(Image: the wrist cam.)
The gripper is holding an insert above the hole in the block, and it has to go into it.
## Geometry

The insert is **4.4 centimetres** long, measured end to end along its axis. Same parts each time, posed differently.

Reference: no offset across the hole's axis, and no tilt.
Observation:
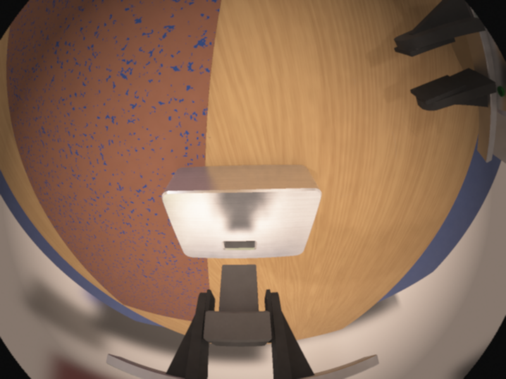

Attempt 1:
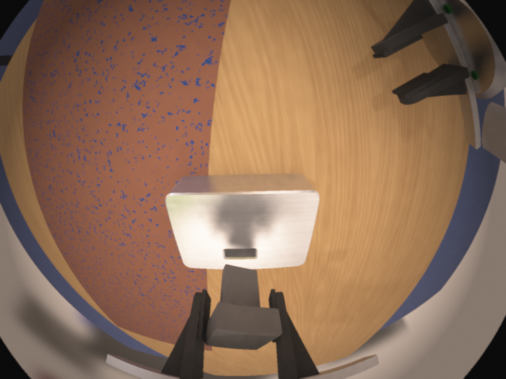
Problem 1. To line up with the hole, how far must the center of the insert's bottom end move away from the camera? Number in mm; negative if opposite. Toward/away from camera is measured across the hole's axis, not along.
-2.7

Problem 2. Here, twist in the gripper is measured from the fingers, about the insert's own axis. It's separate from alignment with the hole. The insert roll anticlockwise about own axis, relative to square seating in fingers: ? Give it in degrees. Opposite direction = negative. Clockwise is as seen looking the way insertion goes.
-20

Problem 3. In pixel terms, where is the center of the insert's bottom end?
(239, 269)

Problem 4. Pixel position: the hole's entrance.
(240, 254)

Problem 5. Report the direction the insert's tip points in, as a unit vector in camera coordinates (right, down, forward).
[-0.03, -0.42, 0.91]

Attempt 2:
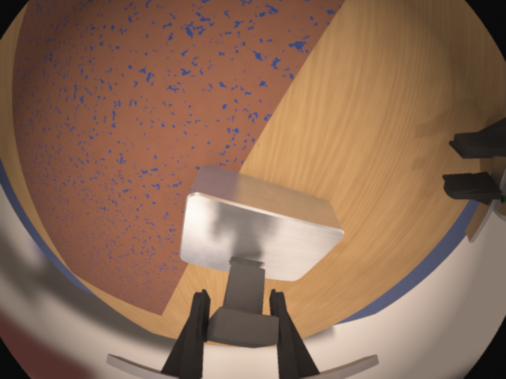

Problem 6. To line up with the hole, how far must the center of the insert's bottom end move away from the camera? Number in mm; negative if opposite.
2.1

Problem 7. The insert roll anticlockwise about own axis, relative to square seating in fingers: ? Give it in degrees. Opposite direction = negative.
-19

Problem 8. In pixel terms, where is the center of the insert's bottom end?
(247, 267)

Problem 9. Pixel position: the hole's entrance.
(246, 263)

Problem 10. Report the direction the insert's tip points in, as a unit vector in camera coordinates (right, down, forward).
[0.11, -0.56, 0.82]

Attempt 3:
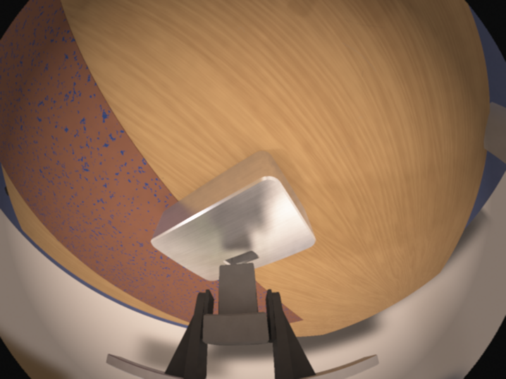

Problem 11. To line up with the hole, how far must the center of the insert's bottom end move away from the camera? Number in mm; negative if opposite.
3.0

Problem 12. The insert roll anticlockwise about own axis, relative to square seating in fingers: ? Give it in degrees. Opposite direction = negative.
6

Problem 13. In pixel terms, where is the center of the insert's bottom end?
(237, 266)

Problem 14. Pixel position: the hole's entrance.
(241, 259)

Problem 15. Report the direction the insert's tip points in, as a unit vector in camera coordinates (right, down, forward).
[-0.05, -0.62, 0.78]
